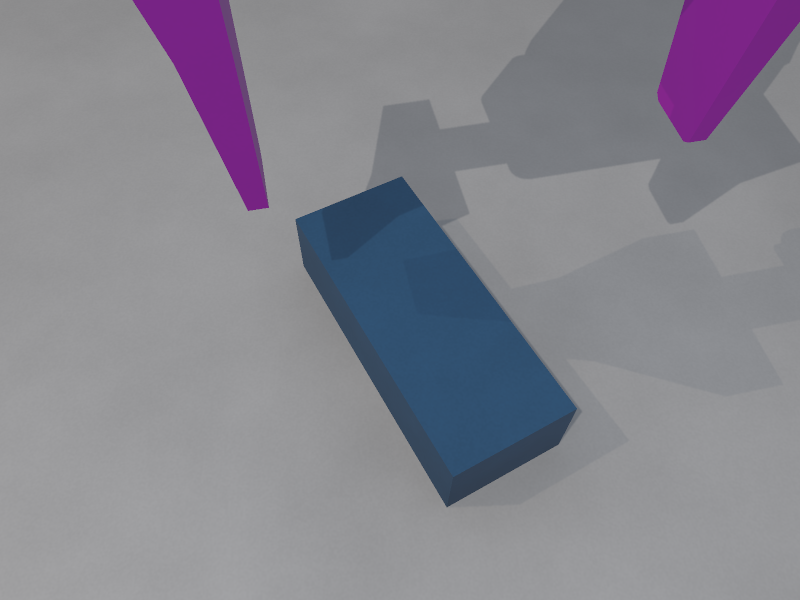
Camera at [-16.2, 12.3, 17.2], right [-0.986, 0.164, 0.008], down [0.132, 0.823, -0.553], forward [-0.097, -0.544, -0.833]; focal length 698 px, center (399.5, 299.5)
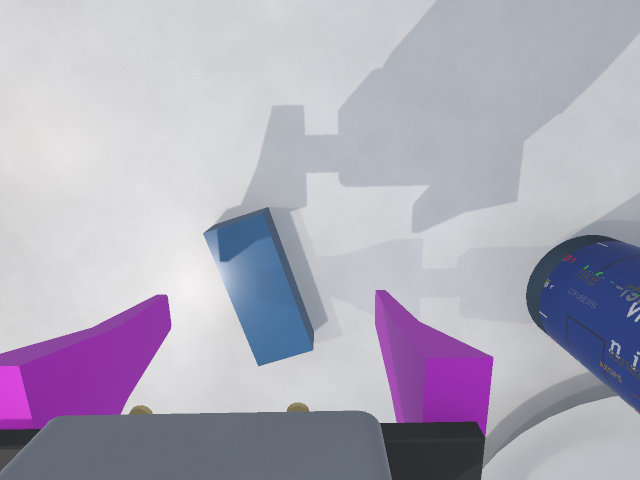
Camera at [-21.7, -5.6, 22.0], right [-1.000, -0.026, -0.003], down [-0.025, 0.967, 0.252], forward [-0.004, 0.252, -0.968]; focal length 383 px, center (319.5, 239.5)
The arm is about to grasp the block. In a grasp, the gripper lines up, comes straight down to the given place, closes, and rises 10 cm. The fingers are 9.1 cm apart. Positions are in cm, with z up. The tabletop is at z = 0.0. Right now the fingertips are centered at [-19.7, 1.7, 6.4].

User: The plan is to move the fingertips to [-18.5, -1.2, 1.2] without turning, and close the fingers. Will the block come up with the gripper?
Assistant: Yes.
